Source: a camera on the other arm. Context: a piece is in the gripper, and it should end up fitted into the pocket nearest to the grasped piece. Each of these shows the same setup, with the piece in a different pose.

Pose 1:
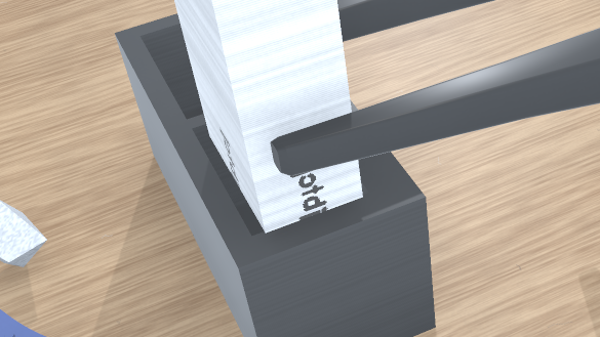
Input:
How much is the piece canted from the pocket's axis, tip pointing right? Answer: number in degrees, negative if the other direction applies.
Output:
0
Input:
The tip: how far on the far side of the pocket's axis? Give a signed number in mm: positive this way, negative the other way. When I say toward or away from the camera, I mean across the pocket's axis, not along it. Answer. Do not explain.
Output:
-7
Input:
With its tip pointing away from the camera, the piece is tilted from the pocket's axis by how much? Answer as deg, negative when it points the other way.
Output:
0
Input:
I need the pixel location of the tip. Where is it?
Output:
(283, 165)
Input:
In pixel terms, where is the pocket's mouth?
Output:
(276, 159)
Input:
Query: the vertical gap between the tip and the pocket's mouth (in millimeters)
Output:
3 mm

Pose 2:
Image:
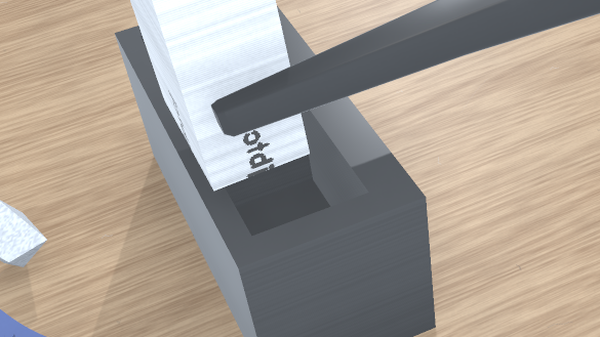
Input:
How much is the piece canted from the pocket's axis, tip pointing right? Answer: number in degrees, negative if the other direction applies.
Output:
2
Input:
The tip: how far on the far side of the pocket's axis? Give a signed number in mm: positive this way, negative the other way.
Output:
7
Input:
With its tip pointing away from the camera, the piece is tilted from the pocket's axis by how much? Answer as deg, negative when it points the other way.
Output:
0
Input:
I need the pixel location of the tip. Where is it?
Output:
(234, 125)
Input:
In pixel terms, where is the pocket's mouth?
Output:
(276, 159)
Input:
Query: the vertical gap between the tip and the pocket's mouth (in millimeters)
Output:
8 mm
